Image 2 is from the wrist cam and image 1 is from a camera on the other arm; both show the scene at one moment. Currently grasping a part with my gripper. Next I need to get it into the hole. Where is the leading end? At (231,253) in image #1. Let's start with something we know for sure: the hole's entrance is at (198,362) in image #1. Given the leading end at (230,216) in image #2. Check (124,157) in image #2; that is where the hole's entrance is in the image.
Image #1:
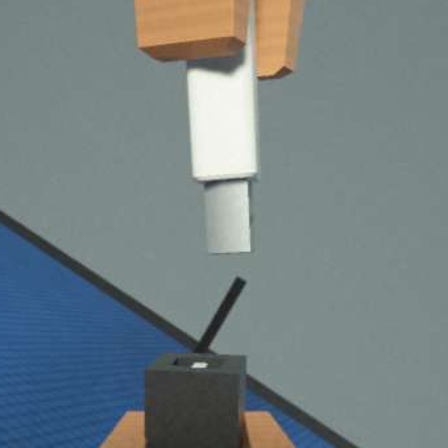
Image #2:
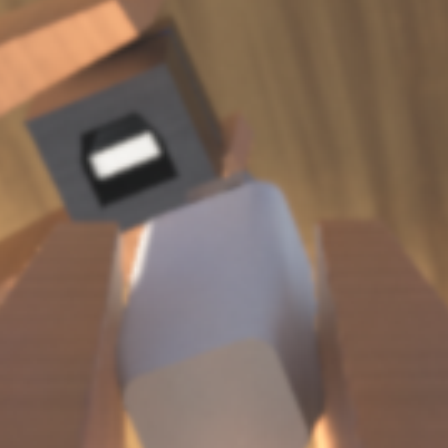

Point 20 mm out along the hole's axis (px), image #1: (200,237)
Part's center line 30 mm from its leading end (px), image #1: (222,67)
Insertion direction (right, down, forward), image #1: [-0.01, 0.98, 0.21]
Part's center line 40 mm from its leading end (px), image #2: (218,379)
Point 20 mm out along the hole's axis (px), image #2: (111,227)
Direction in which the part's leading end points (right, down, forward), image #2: [0.05, -0.23, 0.97]
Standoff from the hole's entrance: 17.4 mm
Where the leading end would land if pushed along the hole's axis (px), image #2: (229,157)
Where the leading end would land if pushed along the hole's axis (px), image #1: (229,352)

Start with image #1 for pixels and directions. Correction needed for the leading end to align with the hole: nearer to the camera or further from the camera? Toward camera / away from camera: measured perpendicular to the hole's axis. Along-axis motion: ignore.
Nearer

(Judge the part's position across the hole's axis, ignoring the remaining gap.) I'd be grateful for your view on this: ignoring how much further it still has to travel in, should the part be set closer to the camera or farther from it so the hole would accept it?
closer

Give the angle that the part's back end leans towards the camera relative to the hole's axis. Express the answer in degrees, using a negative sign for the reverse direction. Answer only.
-1

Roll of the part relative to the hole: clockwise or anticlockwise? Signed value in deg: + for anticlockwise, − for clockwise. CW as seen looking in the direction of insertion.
-2

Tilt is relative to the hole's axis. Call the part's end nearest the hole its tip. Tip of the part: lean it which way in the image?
Left

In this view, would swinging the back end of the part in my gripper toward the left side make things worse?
Yes

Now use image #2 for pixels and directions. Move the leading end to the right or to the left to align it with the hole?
Left

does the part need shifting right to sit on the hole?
no
